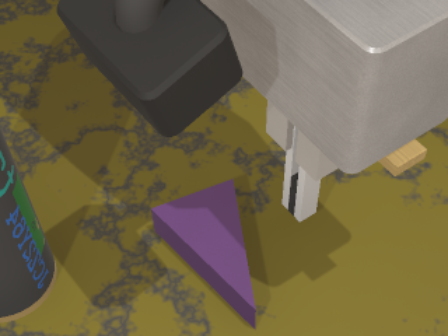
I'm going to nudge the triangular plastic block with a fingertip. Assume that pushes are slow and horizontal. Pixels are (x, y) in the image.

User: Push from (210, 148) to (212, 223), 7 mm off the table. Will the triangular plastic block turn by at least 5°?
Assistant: No.
